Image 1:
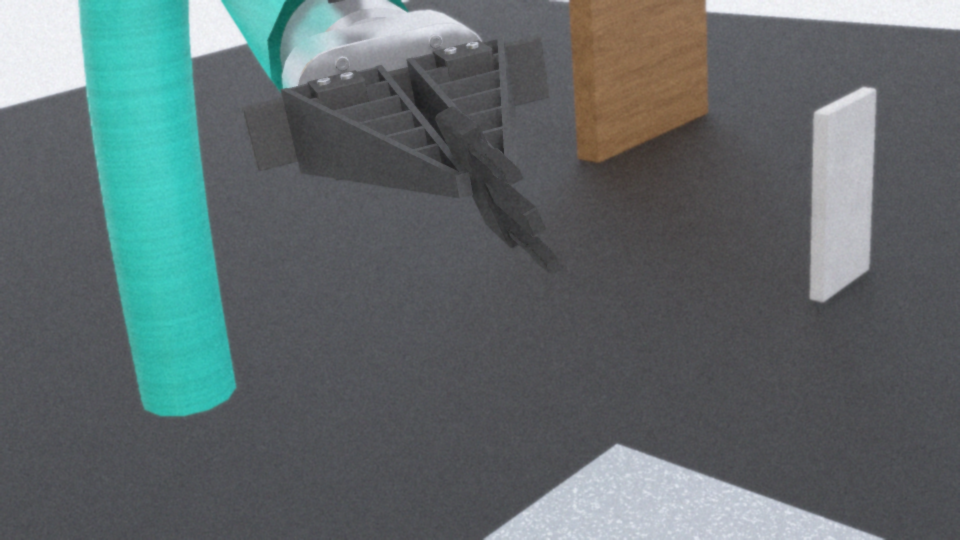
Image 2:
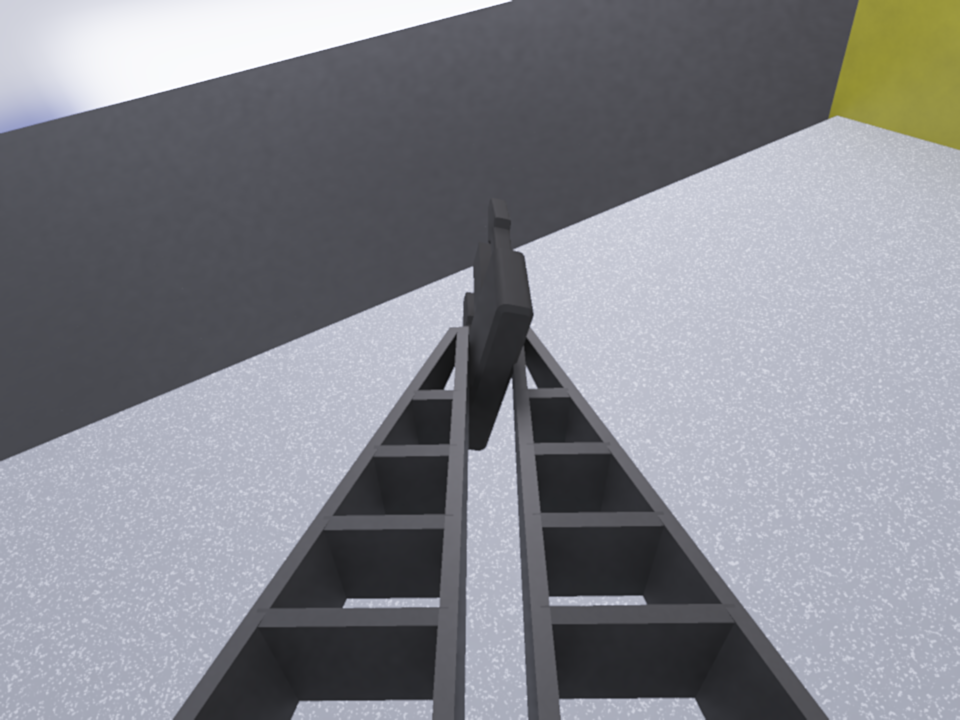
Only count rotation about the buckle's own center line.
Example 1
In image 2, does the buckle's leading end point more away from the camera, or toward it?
Away
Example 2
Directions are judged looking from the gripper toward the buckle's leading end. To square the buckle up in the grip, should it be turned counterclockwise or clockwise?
Counterclockwise
